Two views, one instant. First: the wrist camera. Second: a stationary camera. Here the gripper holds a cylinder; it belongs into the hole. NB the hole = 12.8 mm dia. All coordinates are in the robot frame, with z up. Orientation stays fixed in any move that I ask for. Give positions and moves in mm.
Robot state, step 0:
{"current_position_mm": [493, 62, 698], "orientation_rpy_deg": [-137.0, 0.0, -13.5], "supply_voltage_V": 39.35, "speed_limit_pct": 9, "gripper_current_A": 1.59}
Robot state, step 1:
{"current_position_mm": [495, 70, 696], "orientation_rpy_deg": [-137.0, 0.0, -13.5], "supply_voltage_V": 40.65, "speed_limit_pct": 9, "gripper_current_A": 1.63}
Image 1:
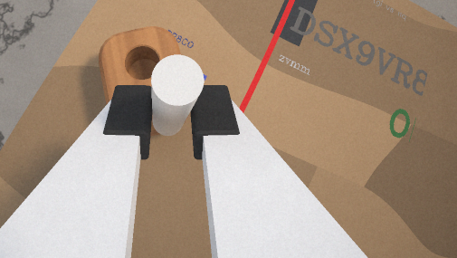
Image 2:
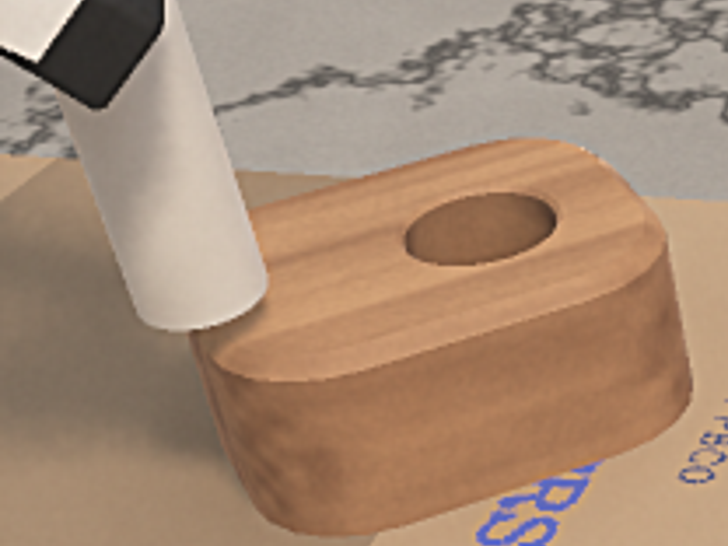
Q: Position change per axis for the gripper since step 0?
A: [2, 8, -2]
